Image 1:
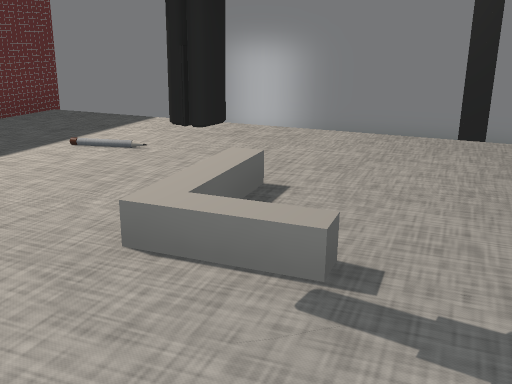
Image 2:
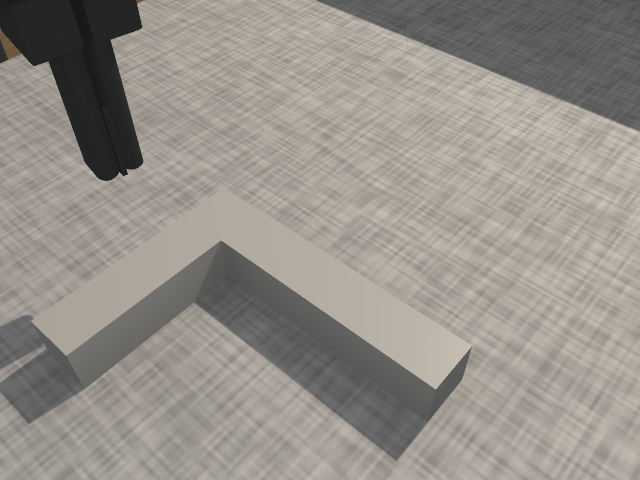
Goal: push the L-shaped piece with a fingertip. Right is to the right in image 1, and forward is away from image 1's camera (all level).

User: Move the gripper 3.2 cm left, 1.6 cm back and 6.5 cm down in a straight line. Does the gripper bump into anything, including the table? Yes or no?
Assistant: No
